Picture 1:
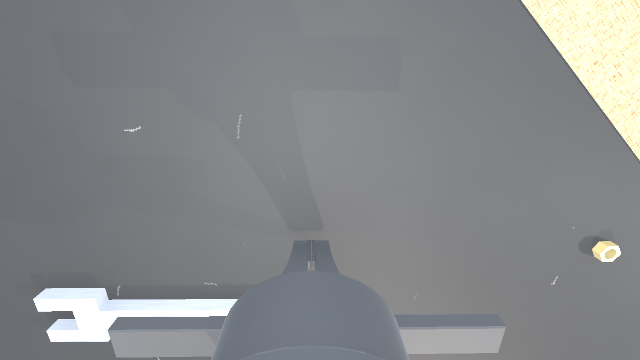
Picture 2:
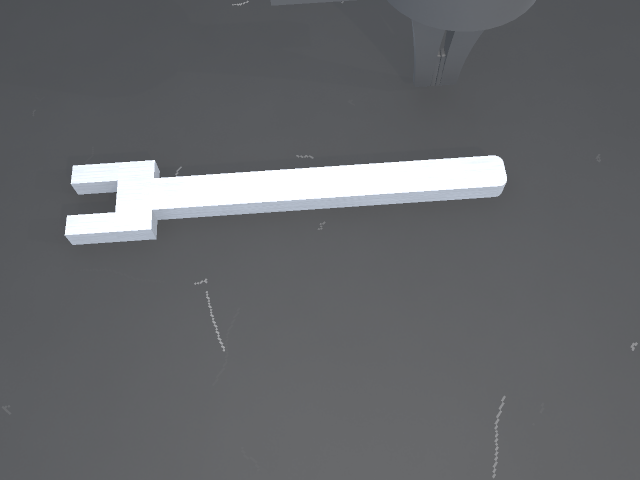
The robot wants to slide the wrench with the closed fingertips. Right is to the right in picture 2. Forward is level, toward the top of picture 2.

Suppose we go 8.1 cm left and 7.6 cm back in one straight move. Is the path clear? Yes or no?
No
